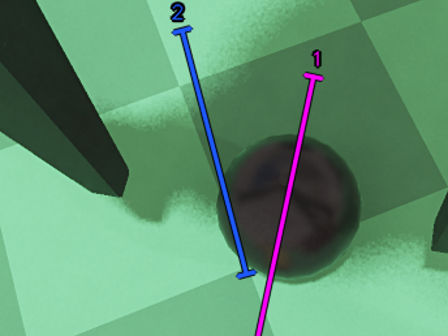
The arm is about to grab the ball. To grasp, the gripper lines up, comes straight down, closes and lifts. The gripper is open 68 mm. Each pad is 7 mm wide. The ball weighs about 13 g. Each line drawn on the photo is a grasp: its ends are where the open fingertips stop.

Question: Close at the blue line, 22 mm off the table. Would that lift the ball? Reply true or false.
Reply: false
